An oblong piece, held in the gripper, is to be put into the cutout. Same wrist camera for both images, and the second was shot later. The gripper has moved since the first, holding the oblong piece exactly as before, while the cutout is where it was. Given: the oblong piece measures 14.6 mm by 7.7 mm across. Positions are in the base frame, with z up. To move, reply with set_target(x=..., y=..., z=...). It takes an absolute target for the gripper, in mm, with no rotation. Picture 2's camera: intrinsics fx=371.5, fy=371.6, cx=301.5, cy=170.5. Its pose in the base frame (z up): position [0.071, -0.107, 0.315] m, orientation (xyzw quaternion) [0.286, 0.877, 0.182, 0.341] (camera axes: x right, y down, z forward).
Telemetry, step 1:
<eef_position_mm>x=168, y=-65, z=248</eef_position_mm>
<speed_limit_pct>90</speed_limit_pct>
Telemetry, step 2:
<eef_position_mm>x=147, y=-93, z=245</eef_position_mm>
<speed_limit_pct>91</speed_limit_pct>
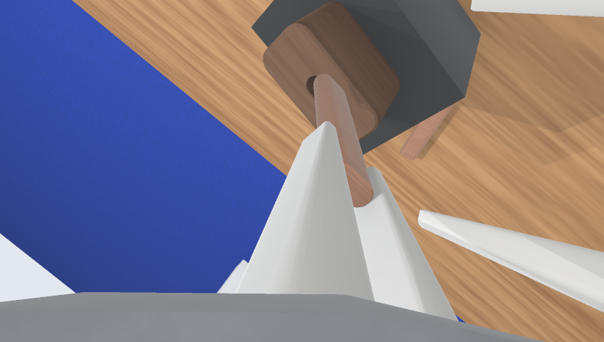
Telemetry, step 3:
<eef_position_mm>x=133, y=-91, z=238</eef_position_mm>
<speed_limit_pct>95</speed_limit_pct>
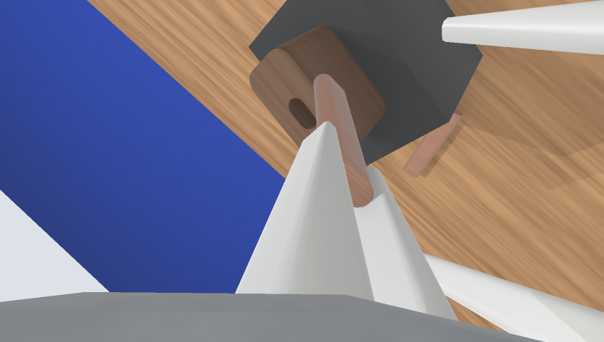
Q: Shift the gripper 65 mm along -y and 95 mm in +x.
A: set_target(x=228, y=-156, z=238)
